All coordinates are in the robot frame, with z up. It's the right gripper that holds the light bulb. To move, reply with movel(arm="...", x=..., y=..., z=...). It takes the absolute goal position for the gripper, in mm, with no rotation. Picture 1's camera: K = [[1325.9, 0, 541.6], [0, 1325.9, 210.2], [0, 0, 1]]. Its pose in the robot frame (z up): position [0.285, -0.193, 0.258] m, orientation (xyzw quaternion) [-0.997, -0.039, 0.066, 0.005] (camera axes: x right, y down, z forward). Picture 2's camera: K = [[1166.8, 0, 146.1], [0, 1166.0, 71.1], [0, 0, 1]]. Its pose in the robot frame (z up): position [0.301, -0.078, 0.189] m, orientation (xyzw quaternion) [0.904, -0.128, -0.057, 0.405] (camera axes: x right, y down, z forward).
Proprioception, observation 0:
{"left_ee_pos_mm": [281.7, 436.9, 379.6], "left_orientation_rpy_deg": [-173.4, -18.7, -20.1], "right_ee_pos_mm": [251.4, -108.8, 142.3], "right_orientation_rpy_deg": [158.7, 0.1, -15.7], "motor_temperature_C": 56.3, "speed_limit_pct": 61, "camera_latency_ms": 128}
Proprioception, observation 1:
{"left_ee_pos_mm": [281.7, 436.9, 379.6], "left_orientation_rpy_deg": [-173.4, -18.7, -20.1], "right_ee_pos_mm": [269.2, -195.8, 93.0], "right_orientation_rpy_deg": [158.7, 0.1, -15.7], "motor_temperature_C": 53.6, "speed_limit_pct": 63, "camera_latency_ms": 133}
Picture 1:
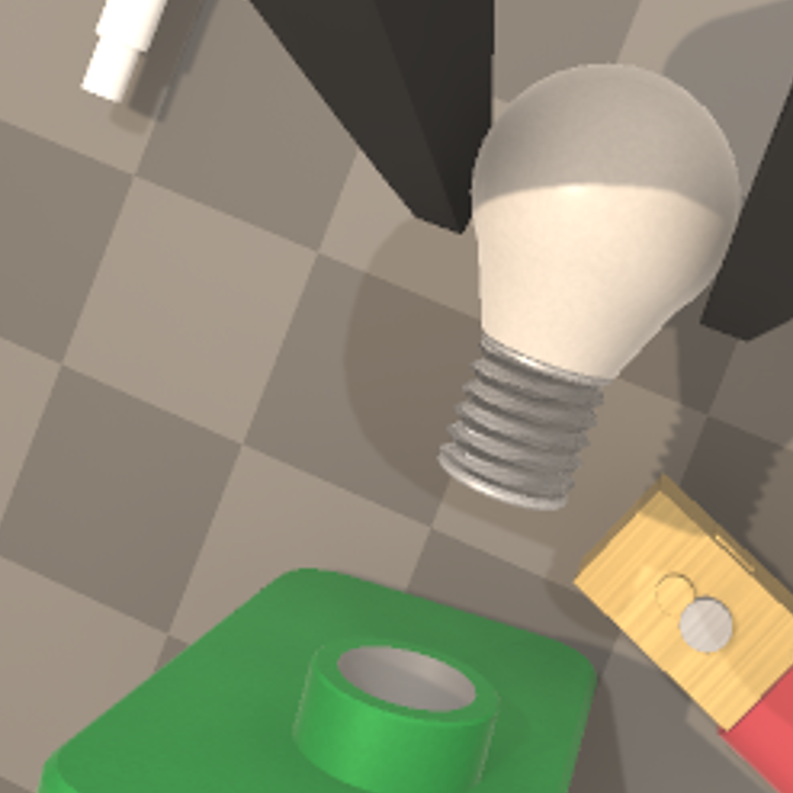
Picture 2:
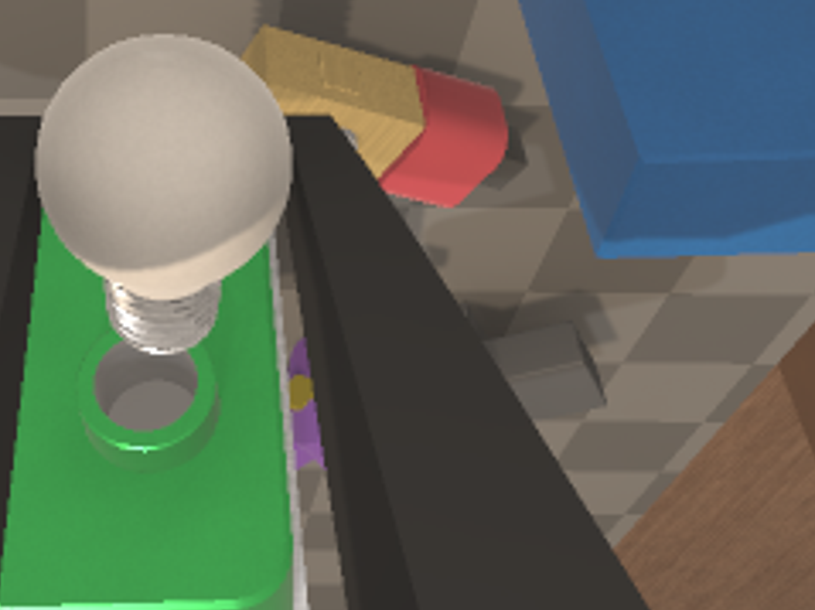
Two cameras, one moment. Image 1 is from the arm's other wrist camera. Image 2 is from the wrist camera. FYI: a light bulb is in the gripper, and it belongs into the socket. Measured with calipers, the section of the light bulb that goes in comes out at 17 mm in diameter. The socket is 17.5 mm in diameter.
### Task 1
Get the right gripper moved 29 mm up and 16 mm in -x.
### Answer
movel(arm="right", x=253.2, y=-195.8, z=122.0)

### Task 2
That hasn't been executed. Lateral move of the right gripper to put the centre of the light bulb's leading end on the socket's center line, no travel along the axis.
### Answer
movel(arm="right", x=264.1, y=-194.9, z=91.5)
